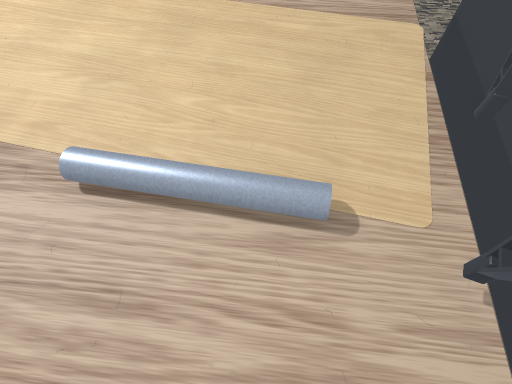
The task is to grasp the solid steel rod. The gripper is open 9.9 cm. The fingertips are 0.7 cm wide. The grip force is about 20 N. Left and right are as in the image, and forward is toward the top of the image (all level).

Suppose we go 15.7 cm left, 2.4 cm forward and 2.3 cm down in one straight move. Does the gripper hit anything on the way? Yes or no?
Yes
